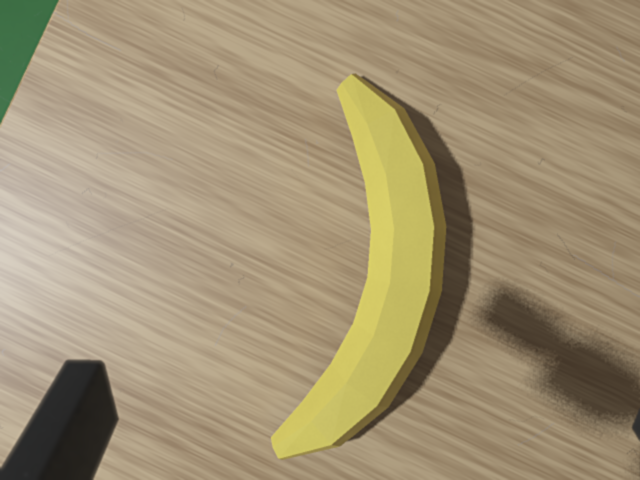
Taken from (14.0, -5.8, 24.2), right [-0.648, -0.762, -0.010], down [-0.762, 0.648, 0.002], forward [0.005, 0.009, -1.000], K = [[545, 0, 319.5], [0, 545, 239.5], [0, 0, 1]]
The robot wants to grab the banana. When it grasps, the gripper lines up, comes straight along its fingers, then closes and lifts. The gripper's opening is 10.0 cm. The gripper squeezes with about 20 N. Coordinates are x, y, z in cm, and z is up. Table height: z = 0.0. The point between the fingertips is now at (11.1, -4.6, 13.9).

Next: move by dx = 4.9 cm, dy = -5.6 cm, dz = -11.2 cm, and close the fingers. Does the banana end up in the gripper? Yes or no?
No

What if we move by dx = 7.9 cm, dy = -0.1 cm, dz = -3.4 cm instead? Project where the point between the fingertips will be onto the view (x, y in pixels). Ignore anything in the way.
(163, 114)

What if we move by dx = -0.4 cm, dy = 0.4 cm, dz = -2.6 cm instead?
(362, 386)

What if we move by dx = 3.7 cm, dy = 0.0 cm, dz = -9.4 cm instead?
(284, 241)

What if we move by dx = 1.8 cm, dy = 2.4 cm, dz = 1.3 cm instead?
(200, 425)

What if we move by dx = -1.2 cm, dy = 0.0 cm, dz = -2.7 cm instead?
(398, 401)
